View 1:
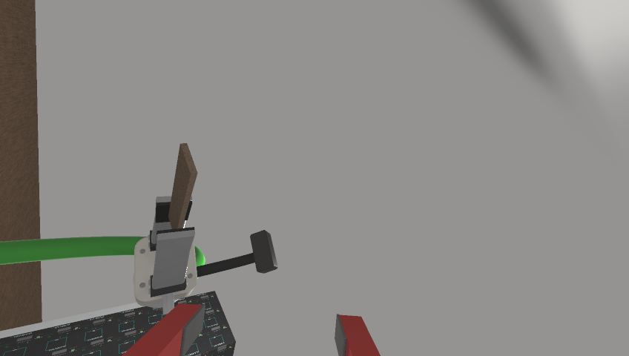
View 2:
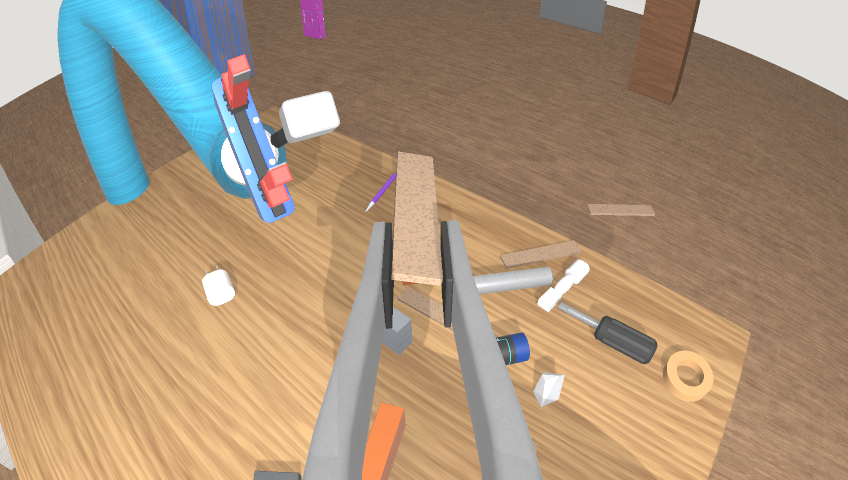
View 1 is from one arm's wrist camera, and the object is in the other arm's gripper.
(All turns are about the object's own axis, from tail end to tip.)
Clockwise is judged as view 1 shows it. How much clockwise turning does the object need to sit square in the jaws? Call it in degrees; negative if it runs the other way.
+11.4
